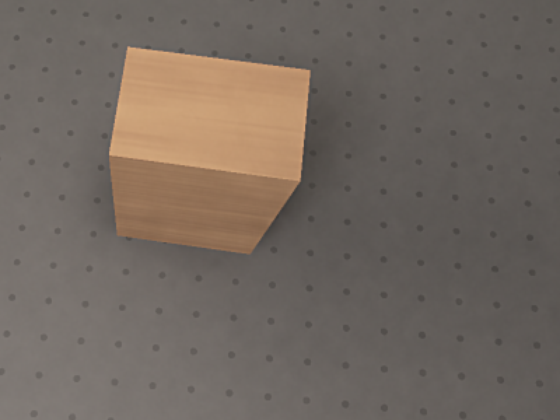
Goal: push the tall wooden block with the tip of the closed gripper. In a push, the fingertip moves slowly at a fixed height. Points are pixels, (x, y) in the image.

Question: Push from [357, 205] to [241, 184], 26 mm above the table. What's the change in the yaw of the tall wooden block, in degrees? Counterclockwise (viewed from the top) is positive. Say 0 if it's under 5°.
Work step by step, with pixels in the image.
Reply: In the image, it goes mostly left.
The center of mass is at [198, 166]. Projected to the push's height, it's at [195, 175].
The push's line passes through the center of mass.
Pushing left, through the center of mass, slides it with almost no turn.
Answer: 0
